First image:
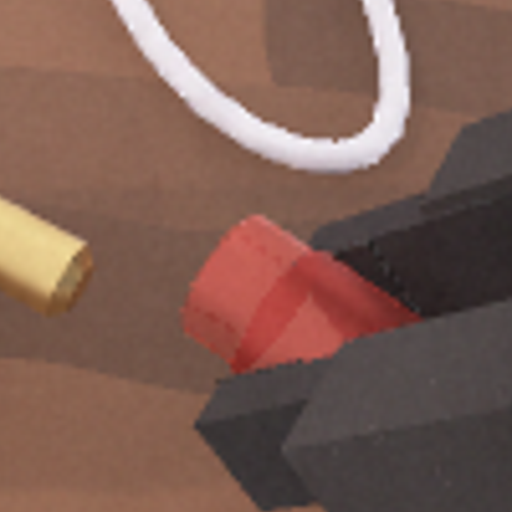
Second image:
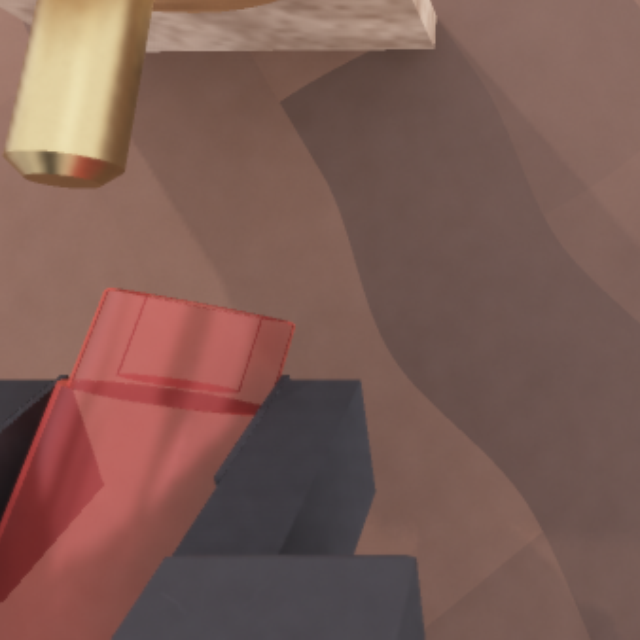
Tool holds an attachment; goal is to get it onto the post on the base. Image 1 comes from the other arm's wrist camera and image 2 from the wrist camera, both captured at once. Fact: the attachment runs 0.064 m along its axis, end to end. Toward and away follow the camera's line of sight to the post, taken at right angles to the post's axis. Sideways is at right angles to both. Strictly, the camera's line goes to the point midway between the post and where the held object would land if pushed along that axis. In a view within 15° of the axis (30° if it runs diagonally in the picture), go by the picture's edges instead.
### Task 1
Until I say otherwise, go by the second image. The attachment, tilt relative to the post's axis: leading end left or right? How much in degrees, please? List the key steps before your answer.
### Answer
Leading end at (206, 306)
20 mm back along its center line: (137, 509)
If it were straight, that would be at (180, 509)
The difference has a component of 43.4 px left
At about 11.96 px/mm, that's 43.4 / 11.96 = 3.6 mm
Its rear end leans asin(3.6 / 20) = 10° that way, so its leading end points right
Answer: right, 10°

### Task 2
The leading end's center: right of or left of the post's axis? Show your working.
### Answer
Leading end at (206, 306), post at (63, 181)
Gap along the axis ≈ 13.4 mm
Pushed straight on, it lands at (222, 186)
Its miss has a component of 157.7 px right
Scale that way ≈ 10.77 px/mm
Offset = 157.7 / 10.77 = 14.6 mm
Answer: right
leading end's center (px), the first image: (221, 272)
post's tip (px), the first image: (80, 288)
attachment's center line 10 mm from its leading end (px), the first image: (282, 314)
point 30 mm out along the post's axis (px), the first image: (288, 406)
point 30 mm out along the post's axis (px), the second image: (5, 478)
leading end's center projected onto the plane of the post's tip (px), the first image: (133, 224)
